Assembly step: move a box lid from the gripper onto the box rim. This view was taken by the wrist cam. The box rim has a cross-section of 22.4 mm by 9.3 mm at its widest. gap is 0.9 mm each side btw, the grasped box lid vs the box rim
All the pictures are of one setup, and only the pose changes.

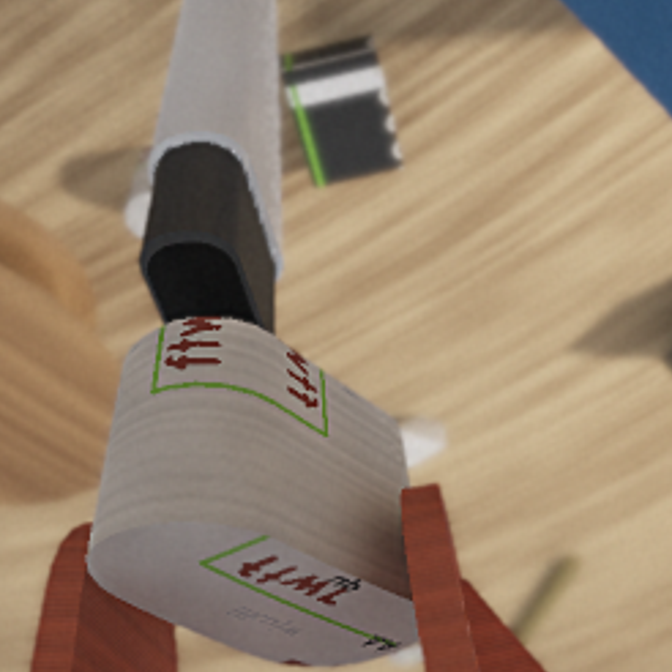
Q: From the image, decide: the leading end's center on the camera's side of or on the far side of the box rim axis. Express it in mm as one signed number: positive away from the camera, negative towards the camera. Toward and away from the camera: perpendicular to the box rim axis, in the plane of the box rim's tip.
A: 1.9
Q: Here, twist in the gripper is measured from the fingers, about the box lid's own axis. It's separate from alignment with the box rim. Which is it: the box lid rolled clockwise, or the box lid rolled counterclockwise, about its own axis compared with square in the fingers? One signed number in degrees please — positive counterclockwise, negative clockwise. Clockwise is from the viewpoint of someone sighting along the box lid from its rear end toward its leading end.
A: 29
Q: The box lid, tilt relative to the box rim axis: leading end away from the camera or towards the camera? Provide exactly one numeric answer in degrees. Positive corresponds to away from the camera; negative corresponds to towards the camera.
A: 1
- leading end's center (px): [267, 410]

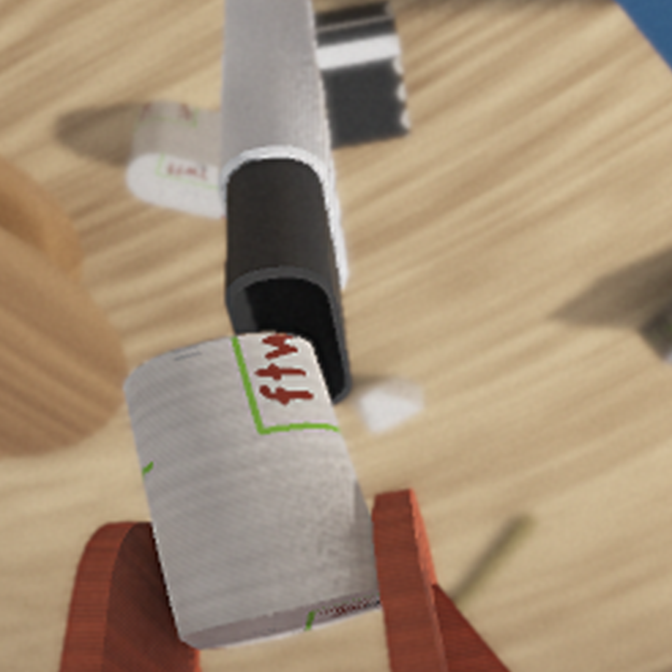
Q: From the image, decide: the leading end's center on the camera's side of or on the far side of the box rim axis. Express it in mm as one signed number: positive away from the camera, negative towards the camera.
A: -1.5
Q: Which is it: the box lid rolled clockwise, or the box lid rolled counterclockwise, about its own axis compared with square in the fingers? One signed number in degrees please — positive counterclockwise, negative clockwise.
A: -12
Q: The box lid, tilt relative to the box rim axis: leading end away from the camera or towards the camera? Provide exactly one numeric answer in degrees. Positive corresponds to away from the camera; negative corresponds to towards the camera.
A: -16
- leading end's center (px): [224, 398]

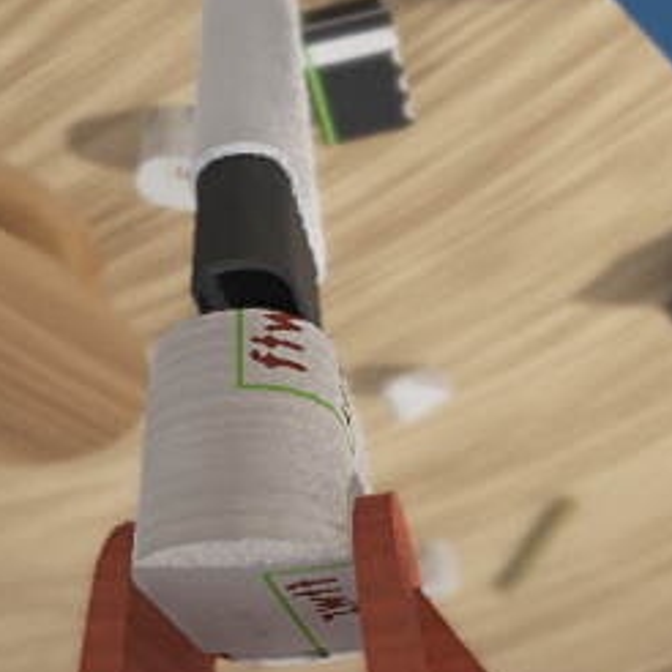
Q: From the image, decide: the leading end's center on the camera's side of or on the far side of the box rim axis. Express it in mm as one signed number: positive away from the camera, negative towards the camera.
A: 0.0
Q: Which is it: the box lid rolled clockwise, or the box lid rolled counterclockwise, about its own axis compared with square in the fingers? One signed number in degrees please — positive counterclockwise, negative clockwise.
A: 0
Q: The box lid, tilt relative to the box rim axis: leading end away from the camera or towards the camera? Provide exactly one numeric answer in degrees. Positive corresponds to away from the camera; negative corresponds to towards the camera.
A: 0
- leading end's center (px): [264, 404]

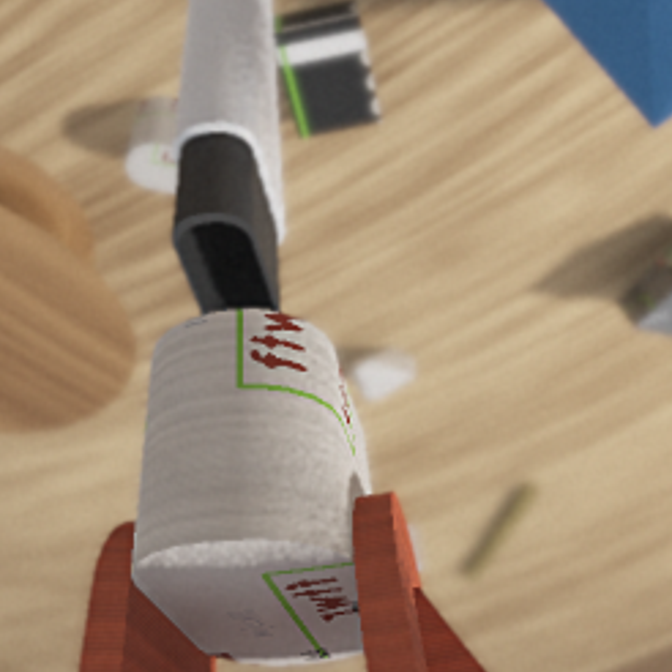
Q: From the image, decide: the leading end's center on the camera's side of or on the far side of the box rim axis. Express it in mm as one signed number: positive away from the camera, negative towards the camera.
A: -10.3
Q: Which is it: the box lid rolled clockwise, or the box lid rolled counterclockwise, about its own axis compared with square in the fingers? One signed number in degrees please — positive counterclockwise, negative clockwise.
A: 0
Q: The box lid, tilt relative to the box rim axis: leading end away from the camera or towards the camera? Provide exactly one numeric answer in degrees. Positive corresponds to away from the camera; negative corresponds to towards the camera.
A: 0
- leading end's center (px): [264, 404]

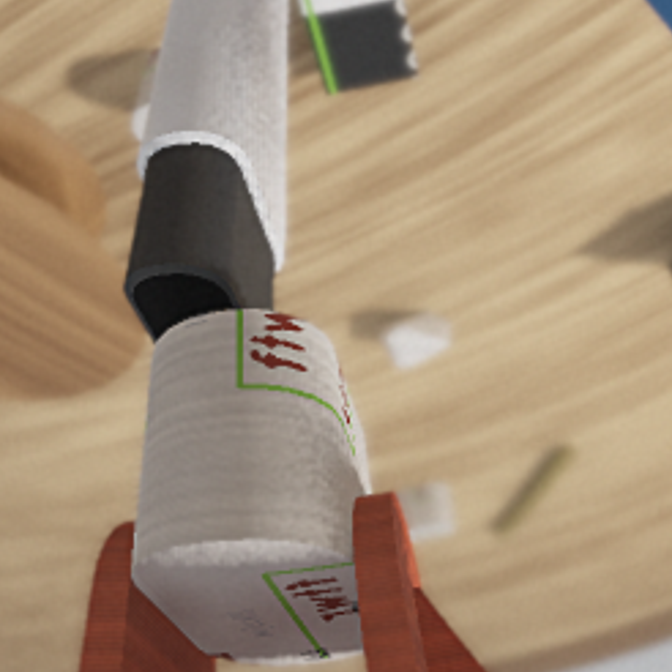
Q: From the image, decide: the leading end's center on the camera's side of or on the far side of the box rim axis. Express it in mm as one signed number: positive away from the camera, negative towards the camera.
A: 1.5
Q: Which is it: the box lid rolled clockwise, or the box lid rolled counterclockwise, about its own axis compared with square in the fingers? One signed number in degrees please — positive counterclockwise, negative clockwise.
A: 0
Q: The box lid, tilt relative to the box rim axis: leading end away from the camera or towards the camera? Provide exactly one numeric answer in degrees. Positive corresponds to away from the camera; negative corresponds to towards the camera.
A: 6
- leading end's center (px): [264, 404]

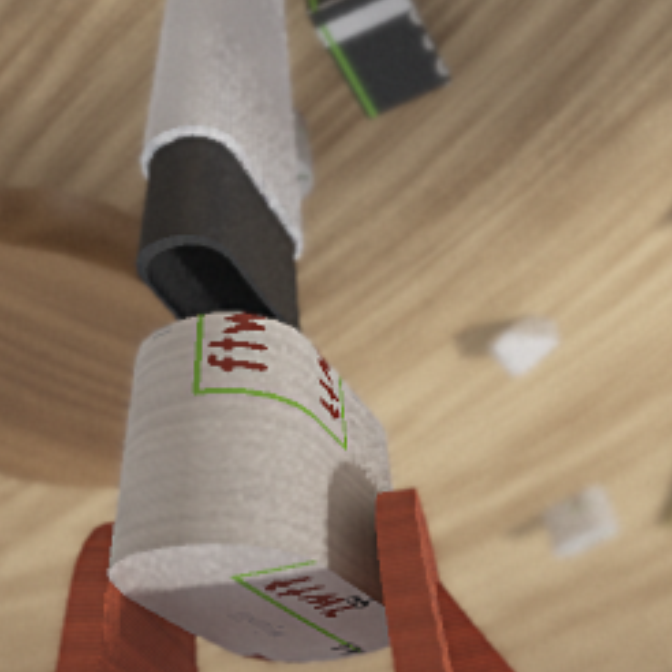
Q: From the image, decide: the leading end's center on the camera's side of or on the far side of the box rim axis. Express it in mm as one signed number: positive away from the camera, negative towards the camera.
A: -0.3
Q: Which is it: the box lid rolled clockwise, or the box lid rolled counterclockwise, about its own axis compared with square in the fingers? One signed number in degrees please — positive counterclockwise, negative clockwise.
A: 14
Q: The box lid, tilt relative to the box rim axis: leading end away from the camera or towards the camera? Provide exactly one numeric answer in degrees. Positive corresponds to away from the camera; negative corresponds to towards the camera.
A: 0
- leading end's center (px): [267, 404]

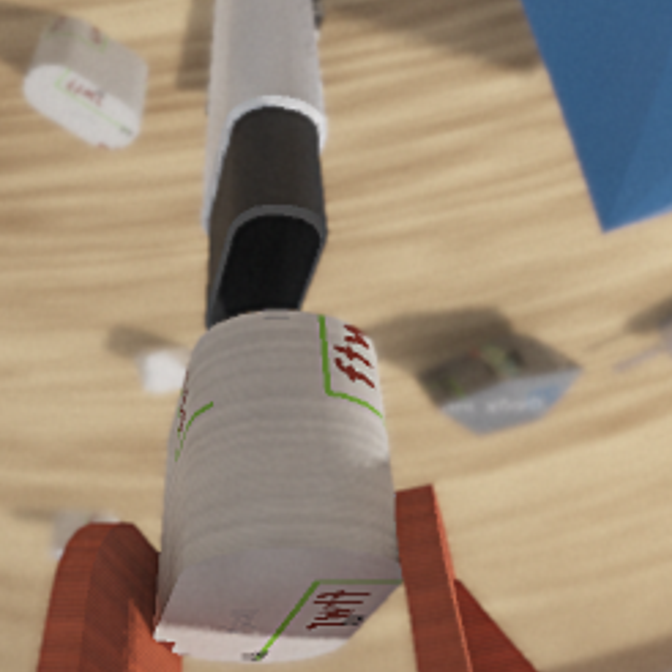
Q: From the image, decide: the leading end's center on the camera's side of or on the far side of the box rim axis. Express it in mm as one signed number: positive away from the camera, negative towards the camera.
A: 0.0
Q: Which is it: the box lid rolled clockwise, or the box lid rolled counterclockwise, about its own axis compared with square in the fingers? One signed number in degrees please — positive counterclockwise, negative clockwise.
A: -25
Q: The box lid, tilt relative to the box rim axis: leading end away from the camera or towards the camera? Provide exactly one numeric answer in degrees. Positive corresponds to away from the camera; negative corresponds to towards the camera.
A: 0
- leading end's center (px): [265, 402]

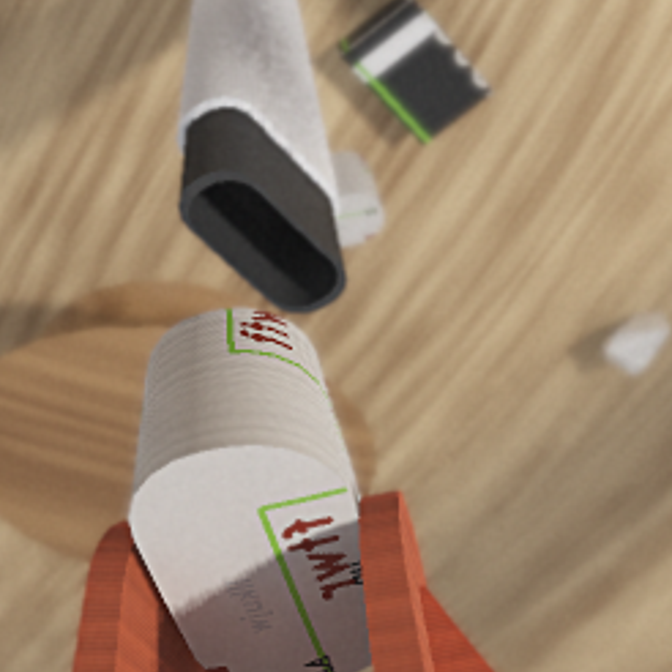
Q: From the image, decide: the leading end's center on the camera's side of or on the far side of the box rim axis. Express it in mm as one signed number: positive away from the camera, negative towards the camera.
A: 6.0
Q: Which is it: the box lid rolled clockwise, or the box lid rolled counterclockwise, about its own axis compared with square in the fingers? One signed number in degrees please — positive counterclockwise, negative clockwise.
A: 1
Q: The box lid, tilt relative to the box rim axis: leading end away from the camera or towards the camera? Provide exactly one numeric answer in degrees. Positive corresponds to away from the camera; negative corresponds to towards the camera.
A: 12
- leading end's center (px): [254, 432]
